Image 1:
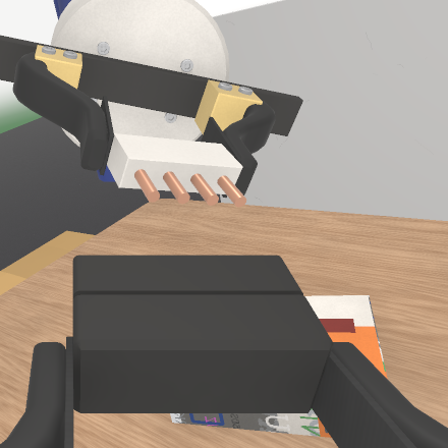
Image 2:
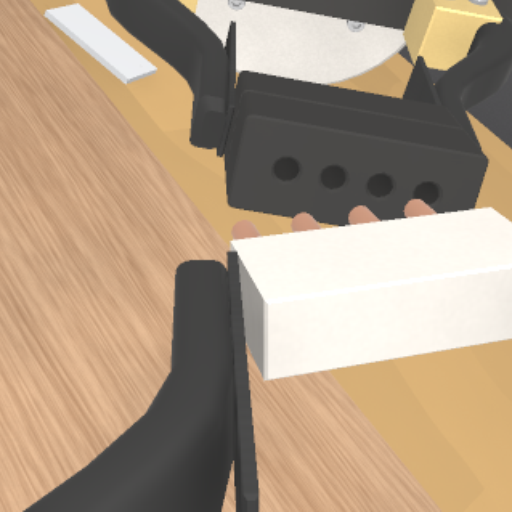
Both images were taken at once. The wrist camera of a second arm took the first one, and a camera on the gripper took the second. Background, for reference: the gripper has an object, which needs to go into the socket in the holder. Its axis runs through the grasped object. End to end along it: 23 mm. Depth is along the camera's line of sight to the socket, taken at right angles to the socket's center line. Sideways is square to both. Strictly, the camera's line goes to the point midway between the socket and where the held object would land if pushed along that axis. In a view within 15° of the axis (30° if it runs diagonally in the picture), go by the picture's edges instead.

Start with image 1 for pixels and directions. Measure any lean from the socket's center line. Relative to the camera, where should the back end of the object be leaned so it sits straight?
Away from the camera
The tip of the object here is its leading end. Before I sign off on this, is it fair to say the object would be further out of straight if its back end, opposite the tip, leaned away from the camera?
No
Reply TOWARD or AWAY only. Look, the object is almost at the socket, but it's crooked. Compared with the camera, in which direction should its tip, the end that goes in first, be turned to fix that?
TOWARD
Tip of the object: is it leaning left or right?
Right.
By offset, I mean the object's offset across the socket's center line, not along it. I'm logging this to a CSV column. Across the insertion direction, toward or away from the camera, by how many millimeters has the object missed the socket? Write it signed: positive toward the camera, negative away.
1.7
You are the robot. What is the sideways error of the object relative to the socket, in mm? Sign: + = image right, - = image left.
+11.6 mm
